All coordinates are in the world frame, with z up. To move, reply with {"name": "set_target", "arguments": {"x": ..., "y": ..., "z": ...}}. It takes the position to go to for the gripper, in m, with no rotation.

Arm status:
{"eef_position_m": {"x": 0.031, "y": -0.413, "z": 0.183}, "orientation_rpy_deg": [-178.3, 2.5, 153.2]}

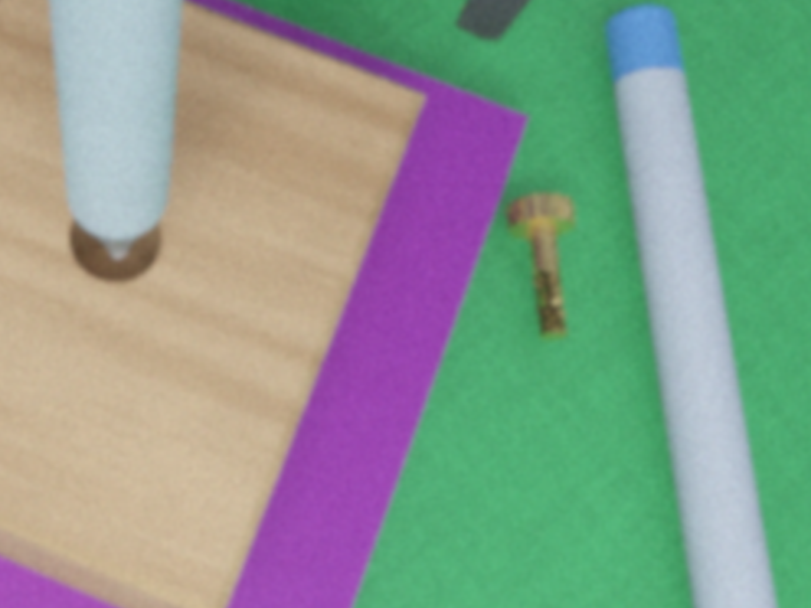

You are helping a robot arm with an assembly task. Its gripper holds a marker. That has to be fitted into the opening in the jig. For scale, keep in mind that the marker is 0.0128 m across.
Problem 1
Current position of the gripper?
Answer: {"x": 0.031, "y": -0.413, "z": 0.183}
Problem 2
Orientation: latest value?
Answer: [-178.3, 2.5, 153.2]
